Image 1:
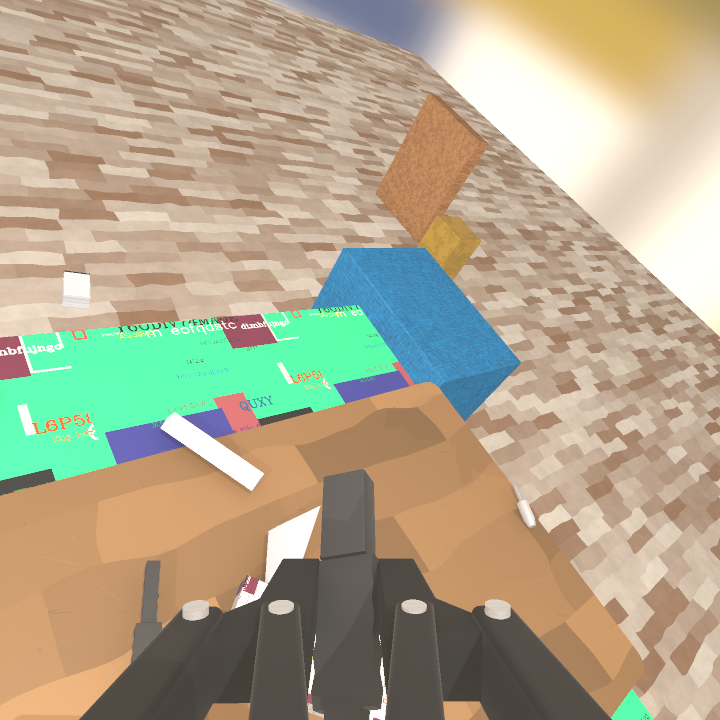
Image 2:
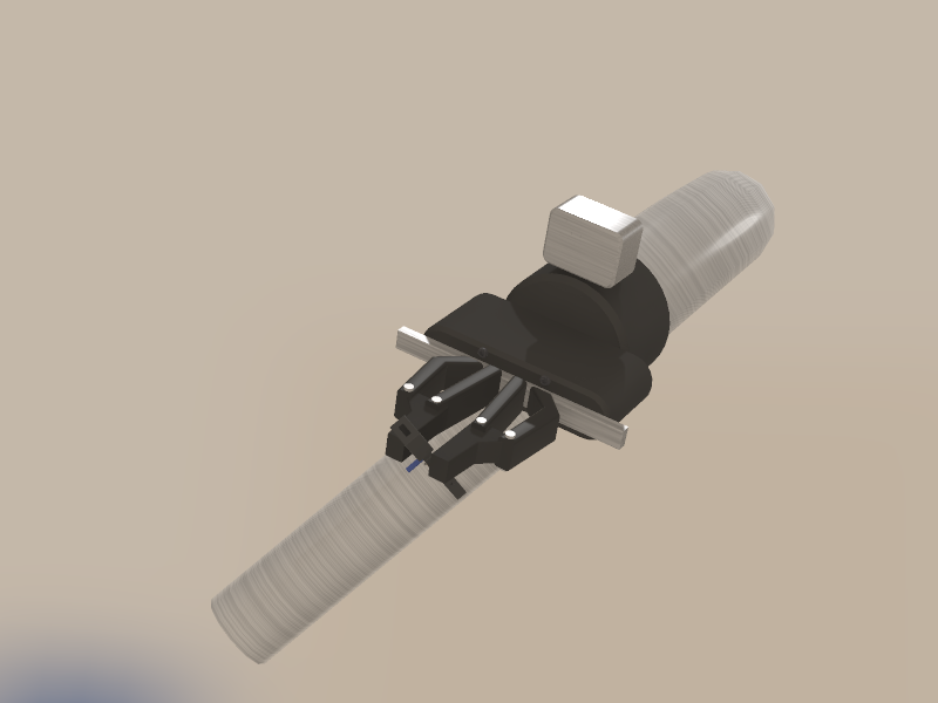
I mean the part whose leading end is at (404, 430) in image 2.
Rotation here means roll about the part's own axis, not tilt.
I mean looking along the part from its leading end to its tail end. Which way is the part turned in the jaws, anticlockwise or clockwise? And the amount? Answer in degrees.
Clockwise, 21.8 deg

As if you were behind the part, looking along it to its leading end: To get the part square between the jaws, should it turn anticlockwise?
No

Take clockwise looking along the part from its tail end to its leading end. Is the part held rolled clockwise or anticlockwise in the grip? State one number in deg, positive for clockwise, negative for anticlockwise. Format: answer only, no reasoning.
-21.8
